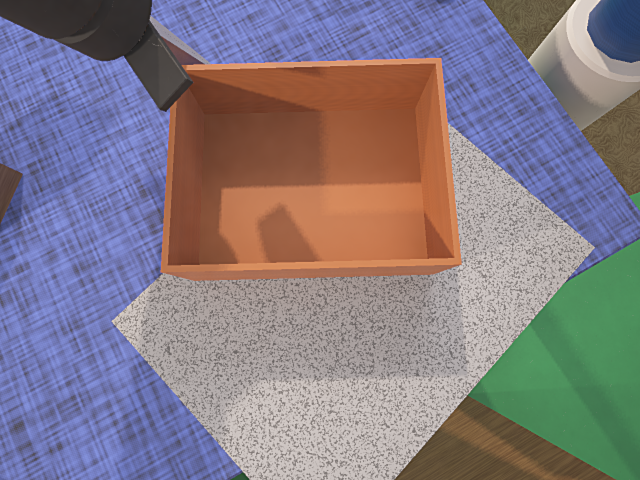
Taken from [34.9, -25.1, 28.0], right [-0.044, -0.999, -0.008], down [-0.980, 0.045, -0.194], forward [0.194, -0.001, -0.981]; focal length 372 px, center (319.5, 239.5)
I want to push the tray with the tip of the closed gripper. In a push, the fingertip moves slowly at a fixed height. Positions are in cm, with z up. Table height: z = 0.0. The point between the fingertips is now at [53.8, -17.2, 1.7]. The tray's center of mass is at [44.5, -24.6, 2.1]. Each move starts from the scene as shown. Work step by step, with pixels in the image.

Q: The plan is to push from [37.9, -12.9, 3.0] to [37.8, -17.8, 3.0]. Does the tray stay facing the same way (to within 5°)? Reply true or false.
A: Center of mass: [310, 180]
Path: [141, 276] to [213, 274]
Looking along the push, its line passes 6.9 cm right of the center of mass.
Pushing on the right turns it counterclockwise.
Answer: false

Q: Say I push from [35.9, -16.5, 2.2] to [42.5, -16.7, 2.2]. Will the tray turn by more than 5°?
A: Center of mass: [310, 180]
Path: [198, 304] to [202, 211]
Looking along the push, its line passes 7.9 cm left of the center of mass.
Pushing on the left turns it clockwise.
Answer: Yes

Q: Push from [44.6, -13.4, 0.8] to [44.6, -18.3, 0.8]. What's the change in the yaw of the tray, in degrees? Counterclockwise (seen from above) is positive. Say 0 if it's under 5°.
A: Center of mass: [310, 180]
Path: [165, 190] to [229, 188]
The line of the push goes through the center of mass.
That leaves almost no lever to turn it.
Answer: 0

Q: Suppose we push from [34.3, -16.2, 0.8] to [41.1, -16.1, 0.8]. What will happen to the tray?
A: Center of mass: [310, 180]
Path: [199, 327] to [199, 234]
Looking along the push, its line passes 8.6 cm left of the center of mass.
Pushing on the left turns it clockwise.
Answer: It slides, and turns clockwise by about 15° (seen from above).

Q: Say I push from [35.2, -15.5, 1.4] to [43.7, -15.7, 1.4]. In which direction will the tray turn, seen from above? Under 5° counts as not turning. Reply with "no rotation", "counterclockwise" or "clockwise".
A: Center of mass: [310, 180]
Path: [187, 314] to [192, 199]
Looking along the push, its line passes 8.9 cm left of the center of mass.
Pushing on the left turns it clockwise.
Answer: clockwise
